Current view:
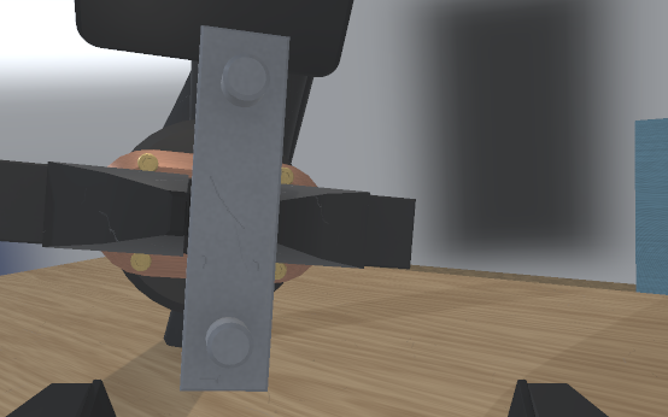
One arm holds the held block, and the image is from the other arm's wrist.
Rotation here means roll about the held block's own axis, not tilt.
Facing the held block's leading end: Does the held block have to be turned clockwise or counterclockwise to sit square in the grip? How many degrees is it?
0.8 degrees clockwise

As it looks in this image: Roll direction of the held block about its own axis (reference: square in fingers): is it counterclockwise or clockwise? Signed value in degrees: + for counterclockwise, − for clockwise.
0.8

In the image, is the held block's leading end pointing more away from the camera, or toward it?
toward

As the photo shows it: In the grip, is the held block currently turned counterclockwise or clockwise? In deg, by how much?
0.8 degrees counterclockwise

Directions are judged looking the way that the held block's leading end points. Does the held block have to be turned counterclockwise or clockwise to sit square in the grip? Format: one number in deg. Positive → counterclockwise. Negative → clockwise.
0.8
